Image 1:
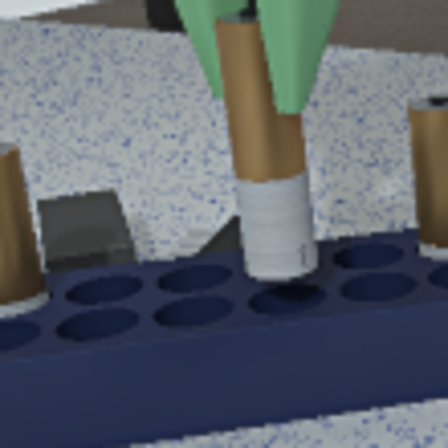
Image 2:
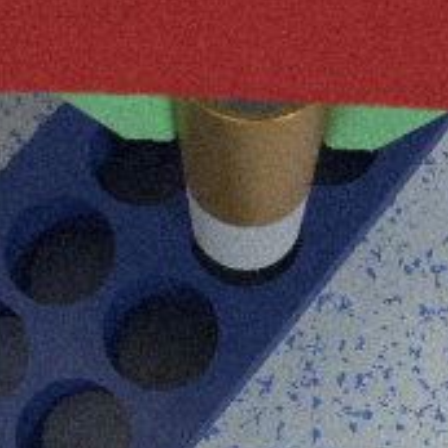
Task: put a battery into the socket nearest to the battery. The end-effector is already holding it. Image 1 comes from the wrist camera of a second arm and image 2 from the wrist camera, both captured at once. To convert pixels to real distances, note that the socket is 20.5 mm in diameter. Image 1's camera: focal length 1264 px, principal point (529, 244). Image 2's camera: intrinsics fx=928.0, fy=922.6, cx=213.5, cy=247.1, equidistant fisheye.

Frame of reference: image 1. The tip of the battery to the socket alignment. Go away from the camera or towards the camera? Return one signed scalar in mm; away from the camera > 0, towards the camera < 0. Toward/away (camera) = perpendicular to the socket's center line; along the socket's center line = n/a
0.1

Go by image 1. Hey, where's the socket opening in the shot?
(287, 298)

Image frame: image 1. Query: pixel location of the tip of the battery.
(282, 267)

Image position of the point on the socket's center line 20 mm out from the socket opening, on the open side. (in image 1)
(278, 226)

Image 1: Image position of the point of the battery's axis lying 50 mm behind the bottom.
(259, 76)

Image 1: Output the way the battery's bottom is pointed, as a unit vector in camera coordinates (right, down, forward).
[0.05, 0.94, 0.35]

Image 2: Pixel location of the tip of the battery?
(246, 217)

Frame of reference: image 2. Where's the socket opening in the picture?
(245, 230)

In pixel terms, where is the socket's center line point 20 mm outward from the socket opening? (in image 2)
(247, 197)

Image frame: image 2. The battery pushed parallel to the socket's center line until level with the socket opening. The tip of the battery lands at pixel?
(245, 231)

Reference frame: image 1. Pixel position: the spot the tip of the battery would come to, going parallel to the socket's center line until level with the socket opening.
(286, 298)
